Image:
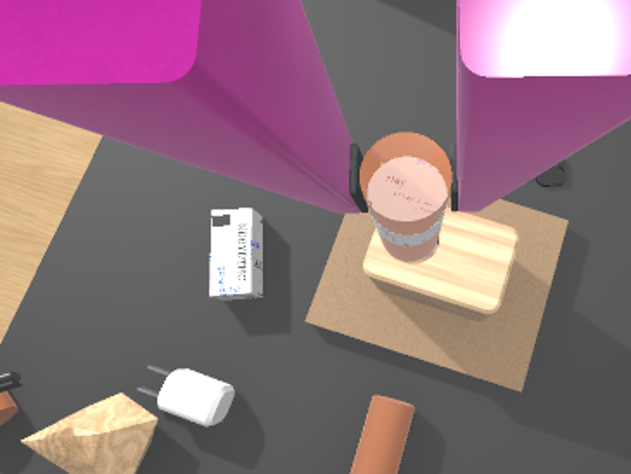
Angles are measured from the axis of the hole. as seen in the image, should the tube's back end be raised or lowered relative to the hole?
it should be raised.
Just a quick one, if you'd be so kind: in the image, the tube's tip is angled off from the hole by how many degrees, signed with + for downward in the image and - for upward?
-3°
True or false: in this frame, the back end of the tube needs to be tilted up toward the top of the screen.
True
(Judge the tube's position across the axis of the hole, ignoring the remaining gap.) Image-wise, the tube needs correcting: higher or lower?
Higher
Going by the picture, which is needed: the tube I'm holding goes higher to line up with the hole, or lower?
higher
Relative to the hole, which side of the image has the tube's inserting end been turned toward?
Left
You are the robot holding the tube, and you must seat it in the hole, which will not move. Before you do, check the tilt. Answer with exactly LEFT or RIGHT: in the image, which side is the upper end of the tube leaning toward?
RIGHT
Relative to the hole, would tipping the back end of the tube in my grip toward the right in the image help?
No
